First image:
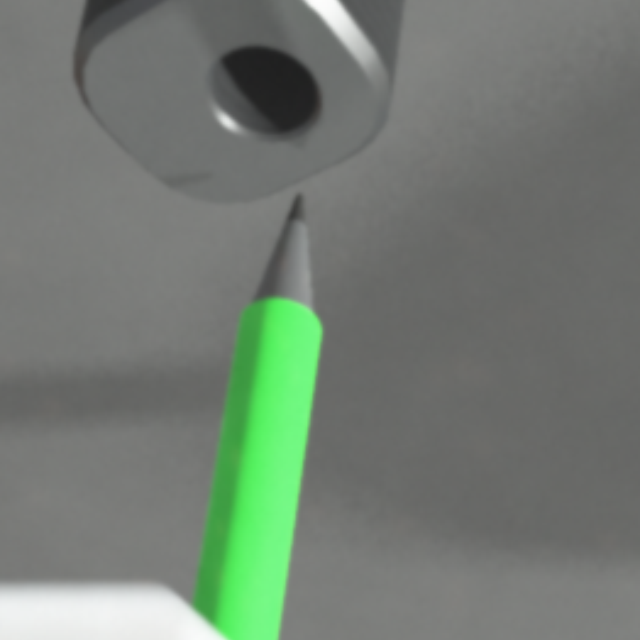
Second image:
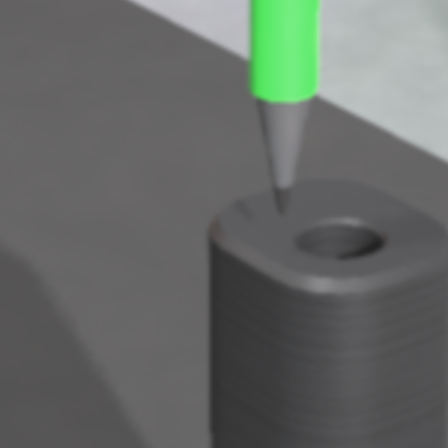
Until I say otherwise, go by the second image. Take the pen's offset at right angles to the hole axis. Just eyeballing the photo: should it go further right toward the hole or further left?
It should go further right.
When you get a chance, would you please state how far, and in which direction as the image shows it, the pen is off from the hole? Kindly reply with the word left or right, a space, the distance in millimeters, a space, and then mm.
left 6.3 mm
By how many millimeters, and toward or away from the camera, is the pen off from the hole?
3.8 mm toward the camera.
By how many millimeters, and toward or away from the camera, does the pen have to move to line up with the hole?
3.8 mm away from the camera.
